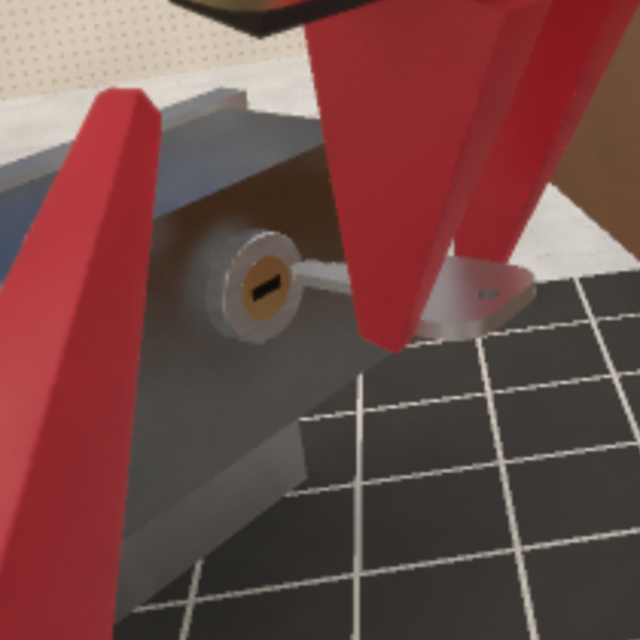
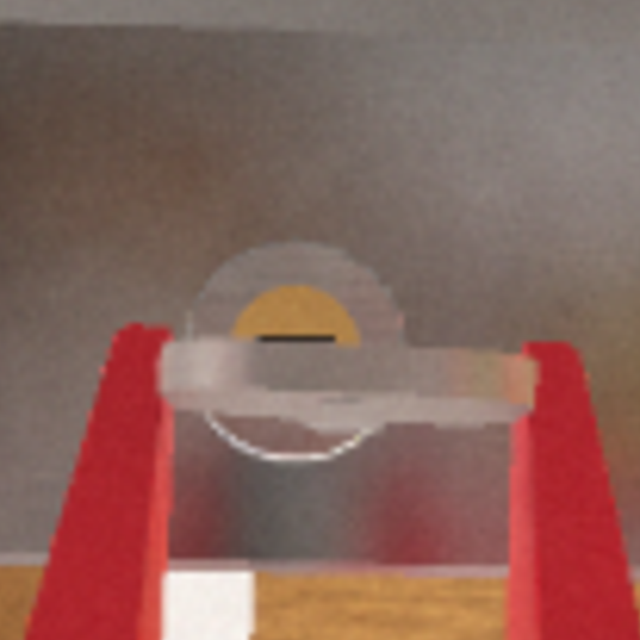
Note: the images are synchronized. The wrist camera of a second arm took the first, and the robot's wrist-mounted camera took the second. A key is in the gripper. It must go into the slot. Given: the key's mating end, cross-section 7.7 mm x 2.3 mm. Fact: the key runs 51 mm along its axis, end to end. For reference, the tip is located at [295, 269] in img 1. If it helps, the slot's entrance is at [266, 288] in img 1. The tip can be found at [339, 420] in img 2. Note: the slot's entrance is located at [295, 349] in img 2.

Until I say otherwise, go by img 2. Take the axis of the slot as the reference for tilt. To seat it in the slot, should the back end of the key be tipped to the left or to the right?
right
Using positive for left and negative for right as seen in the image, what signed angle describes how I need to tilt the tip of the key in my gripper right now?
3°
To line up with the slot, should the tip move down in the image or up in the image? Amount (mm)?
8.4 mm up
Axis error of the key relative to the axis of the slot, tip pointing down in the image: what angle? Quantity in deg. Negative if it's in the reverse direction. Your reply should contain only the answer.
0
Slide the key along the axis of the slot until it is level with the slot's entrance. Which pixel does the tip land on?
[330, 428]
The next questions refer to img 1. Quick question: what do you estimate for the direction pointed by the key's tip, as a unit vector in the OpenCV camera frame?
[-0.88, -0.08, 0.47]
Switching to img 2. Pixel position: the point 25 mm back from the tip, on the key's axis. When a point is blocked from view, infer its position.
[343, 399]
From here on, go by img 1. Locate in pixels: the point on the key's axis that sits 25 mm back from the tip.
[397, 286]
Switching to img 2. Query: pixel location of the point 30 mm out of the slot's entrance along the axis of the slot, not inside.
[308, 311]
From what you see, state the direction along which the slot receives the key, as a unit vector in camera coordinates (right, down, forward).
[-0.05, 0.10, 0.99]
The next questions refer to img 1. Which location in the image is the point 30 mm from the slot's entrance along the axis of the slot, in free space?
[376, 312]
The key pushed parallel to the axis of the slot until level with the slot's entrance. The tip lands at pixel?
[246, 259]
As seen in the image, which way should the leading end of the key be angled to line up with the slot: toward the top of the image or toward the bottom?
top
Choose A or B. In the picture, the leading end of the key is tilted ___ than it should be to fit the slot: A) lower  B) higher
A
